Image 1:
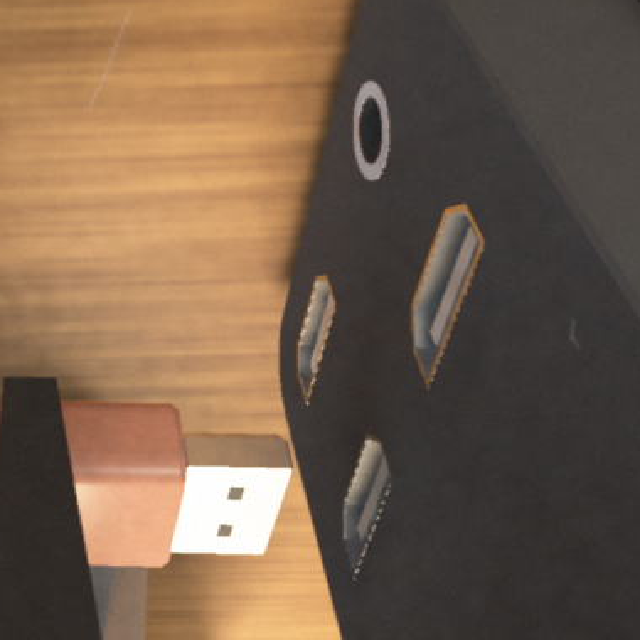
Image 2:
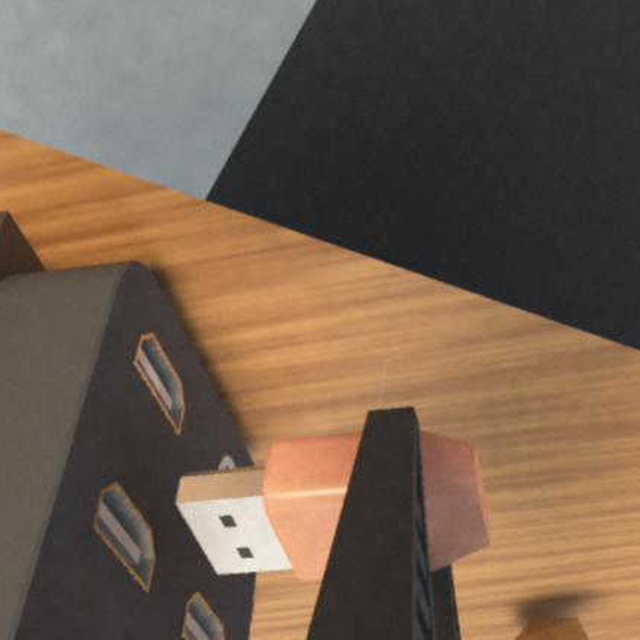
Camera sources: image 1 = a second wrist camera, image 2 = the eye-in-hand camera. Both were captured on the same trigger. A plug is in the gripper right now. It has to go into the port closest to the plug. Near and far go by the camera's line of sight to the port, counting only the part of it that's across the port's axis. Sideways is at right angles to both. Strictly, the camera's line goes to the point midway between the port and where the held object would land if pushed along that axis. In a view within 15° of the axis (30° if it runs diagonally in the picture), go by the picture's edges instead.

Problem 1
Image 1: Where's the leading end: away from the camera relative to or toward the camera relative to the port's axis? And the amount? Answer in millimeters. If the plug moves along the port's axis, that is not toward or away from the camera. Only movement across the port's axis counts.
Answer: 0 mm

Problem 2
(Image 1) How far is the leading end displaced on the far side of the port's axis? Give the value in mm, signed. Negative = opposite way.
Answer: 0

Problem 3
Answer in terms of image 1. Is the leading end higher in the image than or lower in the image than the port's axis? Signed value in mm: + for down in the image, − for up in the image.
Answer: -1

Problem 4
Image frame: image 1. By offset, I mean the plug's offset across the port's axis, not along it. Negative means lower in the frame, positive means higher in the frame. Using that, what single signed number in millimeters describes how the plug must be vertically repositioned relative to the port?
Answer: -1 mm

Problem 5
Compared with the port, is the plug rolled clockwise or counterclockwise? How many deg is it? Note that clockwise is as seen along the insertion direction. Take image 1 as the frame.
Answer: 3.0° clockwise

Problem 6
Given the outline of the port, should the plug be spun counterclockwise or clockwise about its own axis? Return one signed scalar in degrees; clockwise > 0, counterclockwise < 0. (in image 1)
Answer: -3.0

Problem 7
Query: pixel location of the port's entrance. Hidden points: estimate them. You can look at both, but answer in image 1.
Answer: (363, 498)

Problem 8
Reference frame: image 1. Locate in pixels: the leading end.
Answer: (274, 488)

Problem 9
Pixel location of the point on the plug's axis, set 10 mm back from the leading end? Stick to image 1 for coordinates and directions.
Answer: (160, 486)

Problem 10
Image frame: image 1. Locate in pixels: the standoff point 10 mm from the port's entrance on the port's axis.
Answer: (249, 496)

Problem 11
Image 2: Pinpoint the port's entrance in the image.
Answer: (127, 533)

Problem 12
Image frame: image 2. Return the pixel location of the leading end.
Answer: (199, 519)

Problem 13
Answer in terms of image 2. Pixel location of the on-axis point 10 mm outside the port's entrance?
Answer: (221, 525)

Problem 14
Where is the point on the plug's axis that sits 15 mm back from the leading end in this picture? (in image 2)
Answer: (342, 507)

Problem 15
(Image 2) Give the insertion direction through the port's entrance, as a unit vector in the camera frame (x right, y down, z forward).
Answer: [-0.98, 0.14, 0.12]

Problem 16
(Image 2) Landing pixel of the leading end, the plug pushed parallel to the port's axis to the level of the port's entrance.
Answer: (129, 525)

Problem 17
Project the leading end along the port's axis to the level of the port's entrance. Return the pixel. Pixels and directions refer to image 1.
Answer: (360, 490)

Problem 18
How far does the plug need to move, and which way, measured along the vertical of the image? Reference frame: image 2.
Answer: 1 mm toward the bottom

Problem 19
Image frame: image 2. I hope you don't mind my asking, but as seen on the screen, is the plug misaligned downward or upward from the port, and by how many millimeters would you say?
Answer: Upward, 1 mm
